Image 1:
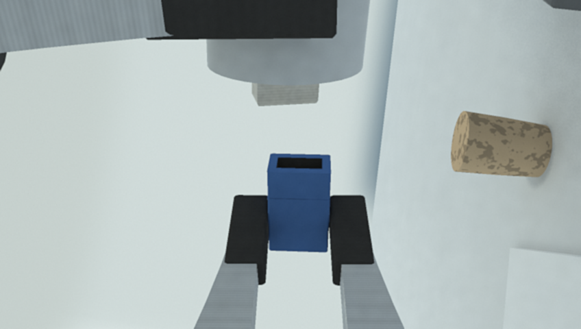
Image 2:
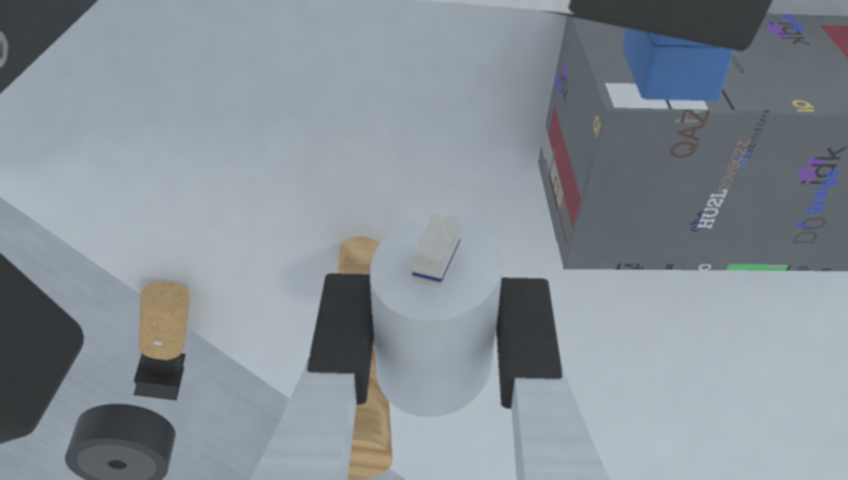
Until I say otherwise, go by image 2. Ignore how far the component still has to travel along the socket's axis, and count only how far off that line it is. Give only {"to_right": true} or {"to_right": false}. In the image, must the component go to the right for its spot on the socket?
{"to_right": true}

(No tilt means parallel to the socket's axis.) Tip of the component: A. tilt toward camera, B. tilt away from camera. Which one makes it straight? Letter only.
B

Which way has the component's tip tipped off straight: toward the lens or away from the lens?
Toward the lens, by 2°.

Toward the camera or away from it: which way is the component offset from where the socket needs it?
Toward

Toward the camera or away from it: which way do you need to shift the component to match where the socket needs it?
Away
